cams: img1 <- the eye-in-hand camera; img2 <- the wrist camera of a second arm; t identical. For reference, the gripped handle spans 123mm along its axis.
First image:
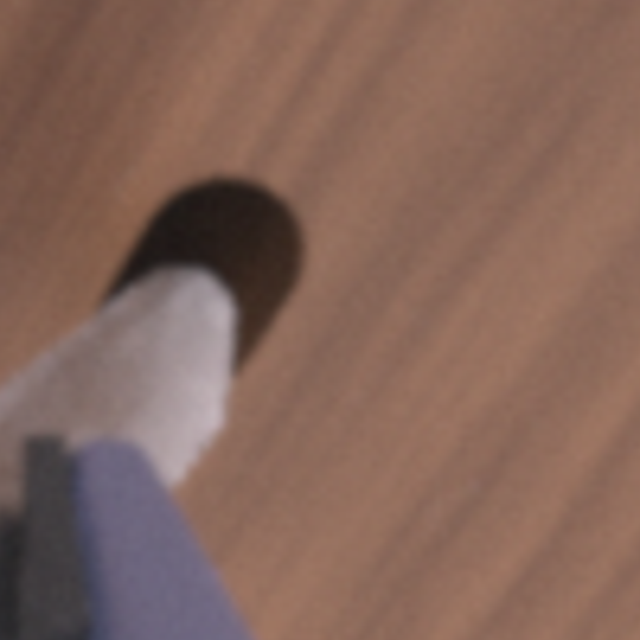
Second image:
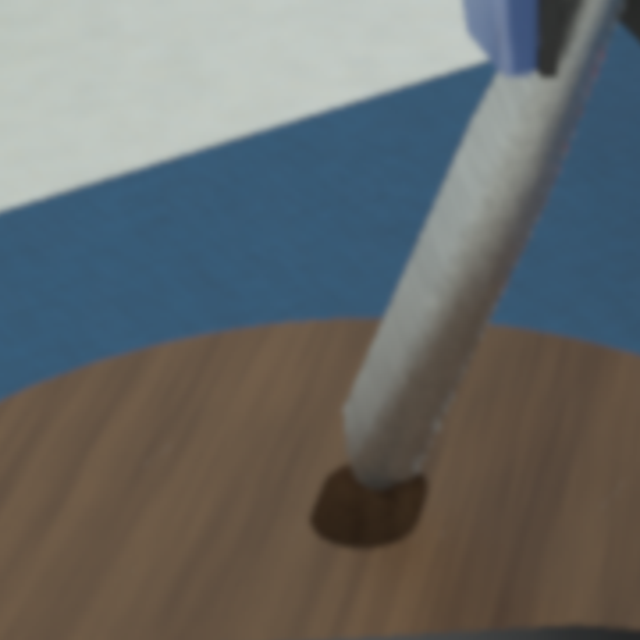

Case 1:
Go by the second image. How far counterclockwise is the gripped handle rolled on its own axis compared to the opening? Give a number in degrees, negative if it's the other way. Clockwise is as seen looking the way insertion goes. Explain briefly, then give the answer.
Across its leading end, its midline runs from [350, 462] to [388, 465]
Matched to the opening, that would run from [350, 456] to [388, 472]
So it's rolled about 27° counterclockwise
Final answer: 27

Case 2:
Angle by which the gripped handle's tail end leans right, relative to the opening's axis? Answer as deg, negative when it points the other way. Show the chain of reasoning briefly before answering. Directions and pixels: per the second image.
Leading end at [369, 464]
50 mm back along its center line: [538, 96]
If it were straight, that would be at [359, 41]
The difference has a component of 176.3 px right
At about 10.13 px/mm, that's 176.3 / 10.13 = 17.4 mm
Its tail end leans asin(17.4 / 50) = 20° that way, so its leading end points left
Final answer: 20

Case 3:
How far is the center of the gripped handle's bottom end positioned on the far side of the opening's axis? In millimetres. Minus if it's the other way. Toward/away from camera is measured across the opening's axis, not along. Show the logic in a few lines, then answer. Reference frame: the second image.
The second image: leading end at [369, 464], opening at [370, 502]
The first image: leading end at [188, 350], opening at [200, 290]
Let g be the gap along the axis, d the offset away from the second image's camera, and s the offset to the right in the second image
s ≈ 0.0 mm
In the second image it looks 4.2 mm out along the axis: 0.83 g + 0.56 d = 4.2
In the first image it looks -2.0 mm across the axis (right is positive): -0.55 d - 0.83 s = -2.0
Solving: g = 2.6 mm, d = 3.6 mm
Final answer: 3.6

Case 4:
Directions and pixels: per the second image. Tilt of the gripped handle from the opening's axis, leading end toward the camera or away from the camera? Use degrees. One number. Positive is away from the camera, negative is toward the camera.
8
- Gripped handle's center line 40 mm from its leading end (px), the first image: [44, 489]
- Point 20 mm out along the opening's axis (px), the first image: [237, 412]
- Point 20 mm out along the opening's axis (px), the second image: [366, 343]
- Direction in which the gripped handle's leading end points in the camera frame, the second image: [-0.37, 0.78, 0.51]
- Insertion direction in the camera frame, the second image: [-0.02, 0.89, 0.45]
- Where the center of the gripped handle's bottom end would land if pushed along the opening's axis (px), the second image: [369, 483]
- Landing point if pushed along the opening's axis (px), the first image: [184, 335]

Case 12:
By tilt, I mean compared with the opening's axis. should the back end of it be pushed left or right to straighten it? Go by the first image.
right

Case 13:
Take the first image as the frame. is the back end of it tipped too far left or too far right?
left
